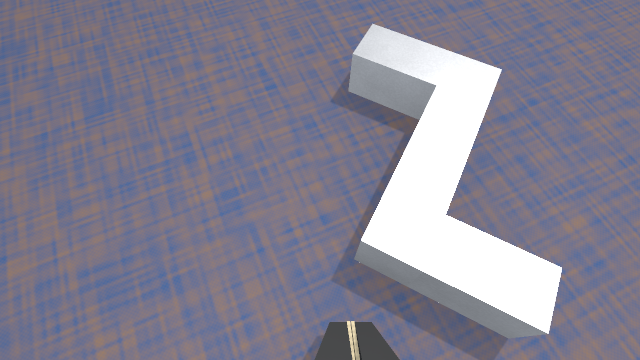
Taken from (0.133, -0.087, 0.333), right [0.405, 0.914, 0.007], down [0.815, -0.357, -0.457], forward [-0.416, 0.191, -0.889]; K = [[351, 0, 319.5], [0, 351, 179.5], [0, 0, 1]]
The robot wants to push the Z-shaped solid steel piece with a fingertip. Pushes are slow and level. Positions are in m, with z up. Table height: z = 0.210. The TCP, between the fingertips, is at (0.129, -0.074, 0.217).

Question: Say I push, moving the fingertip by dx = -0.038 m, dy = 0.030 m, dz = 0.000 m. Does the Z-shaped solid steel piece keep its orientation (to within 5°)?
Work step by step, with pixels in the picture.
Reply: The push goes from (350, 328) to (376, 189).
In the picture, it goes mostly up.
The center of mass is at (431, 159). Projected to the push's height, it's at (428, 164).
The push's line passes left of the center of mass.
Pushing up, left of the center of mass, turns it clockwise.
Answer: No
